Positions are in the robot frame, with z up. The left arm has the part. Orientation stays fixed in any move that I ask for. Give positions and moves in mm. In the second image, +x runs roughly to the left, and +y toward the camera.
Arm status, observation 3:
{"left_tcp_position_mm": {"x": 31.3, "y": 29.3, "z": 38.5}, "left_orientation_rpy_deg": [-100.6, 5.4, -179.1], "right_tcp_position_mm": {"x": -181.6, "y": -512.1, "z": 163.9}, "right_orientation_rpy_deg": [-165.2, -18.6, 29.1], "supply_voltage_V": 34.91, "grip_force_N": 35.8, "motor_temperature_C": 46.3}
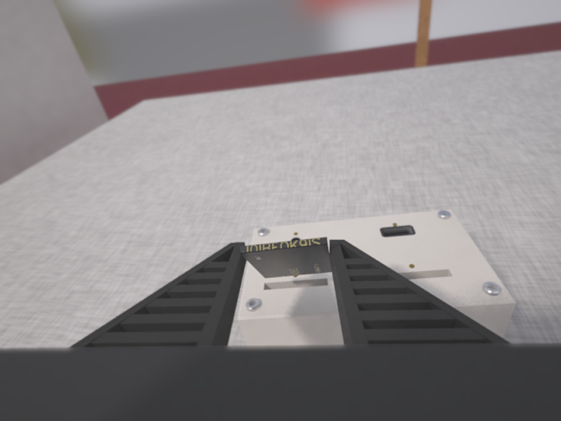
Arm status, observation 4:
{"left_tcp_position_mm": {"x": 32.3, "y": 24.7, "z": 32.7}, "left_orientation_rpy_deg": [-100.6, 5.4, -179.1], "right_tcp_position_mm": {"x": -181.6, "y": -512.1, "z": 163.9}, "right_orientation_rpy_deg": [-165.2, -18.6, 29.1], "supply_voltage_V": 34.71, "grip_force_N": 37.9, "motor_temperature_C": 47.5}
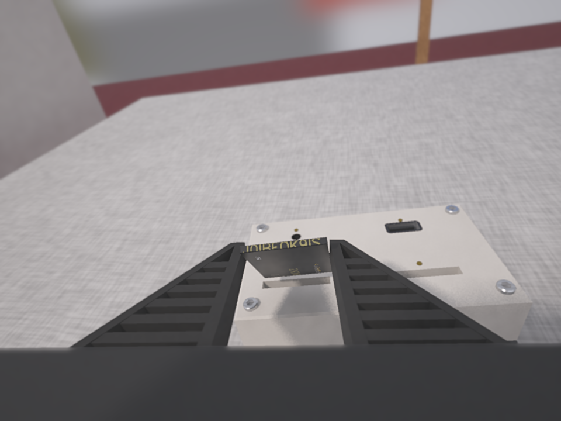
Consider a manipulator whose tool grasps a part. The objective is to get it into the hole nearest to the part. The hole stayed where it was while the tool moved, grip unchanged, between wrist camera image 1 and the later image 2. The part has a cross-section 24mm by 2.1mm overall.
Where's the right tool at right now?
{"x": -181.6, "y": -512.1, "z": 163.9}

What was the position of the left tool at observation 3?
{"x": 31.3, "y": 29.3, "z": 38.5}

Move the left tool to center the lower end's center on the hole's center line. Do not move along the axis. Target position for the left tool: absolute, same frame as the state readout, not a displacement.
{"x": 33.9, "y": 22.7, "z": 32.7}
